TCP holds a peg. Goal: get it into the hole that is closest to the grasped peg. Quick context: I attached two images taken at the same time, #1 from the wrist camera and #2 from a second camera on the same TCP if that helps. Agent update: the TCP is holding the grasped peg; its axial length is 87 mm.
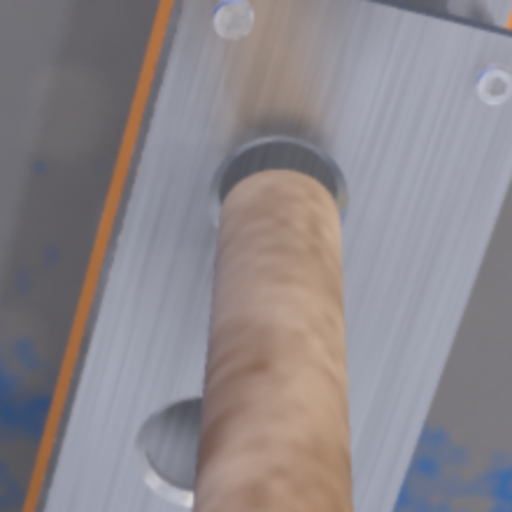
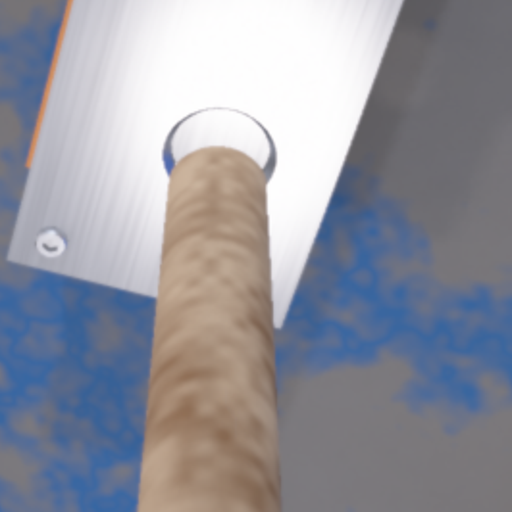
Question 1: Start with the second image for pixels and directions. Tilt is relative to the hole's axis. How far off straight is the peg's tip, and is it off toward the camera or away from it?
2.6°, away from the camera

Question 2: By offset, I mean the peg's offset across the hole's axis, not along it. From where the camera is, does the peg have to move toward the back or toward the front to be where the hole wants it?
front

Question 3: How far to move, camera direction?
0.8 mm toward the camera.

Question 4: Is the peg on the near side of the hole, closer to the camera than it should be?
No
